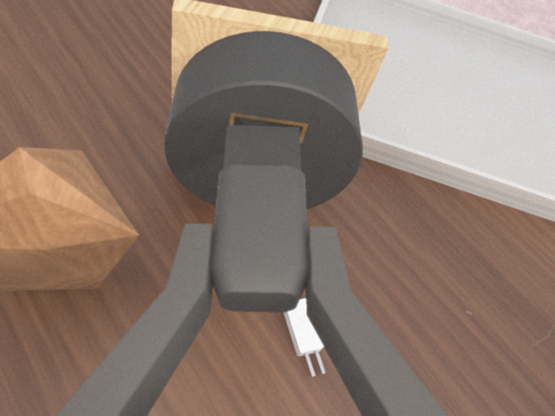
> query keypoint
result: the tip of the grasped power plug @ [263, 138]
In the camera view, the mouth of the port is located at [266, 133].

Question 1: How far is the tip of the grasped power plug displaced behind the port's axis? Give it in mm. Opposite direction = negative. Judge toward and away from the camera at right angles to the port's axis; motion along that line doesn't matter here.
-5

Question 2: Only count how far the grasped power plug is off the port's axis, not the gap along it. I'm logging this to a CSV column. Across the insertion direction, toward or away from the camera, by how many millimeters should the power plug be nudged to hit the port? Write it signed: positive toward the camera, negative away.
-5

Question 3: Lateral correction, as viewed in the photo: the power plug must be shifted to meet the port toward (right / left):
Right

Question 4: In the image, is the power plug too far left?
Yes

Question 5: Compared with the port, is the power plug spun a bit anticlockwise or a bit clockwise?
anticlockwise

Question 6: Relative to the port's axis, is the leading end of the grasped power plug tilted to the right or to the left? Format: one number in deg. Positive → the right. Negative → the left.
-1

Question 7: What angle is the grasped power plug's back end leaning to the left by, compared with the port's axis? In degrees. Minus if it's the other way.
-1

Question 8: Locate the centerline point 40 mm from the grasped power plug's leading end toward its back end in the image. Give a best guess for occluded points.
[259, 266]

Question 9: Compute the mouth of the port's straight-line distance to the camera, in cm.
13.7 cm

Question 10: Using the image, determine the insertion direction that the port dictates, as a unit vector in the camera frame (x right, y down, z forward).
[0.01, -0.81, 0.58]

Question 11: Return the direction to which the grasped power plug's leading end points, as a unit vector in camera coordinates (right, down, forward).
[0.00, -0.81, 0.59]

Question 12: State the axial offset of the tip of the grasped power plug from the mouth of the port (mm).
7 mm

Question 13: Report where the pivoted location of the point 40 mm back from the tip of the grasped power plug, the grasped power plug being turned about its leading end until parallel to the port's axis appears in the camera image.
[258, 266]

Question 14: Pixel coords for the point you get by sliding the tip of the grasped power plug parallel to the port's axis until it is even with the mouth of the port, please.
[263, 120]

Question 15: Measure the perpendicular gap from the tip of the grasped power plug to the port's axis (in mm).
5 mm
